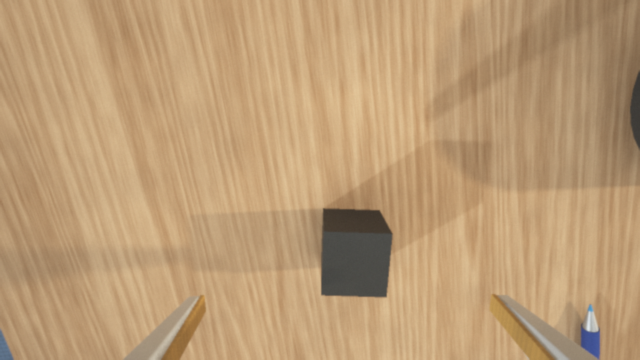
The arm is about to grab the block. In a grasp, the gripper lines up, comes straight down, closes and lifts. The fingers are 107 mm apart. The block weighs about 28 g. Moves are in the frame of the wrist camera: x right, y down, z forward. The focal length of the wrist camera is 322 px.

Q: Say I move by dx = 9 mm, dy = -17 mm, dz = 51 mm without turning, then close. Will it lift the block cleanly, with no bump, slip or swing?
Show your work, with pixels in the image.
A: Open fingertips: (257, 234) and (456, 233)
Their height above the table: 4 mm
Way in: clear.
The fingers overlap it by 28 mm from their tips.
Width at the pads: 30 mm
Once gripped, the pads press on it head-on.
Weight: about 28 g
Center of mass: (352, 249), 3 mm horizontally from the middle of where it's gripped
The pads can hold that.
Answer: Yes

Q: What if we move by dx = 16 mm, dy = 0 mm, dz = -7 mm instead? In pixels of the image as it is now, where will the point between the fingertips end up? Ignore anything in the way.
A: (395, 309)

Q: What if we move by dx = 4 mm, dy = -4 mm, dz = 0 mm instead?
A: (359, 290)

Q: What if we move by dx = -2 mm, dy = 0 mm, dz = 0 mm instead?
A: (342, 302)

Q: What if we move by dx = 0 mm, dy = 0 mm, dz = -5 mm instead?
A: (348, 306)
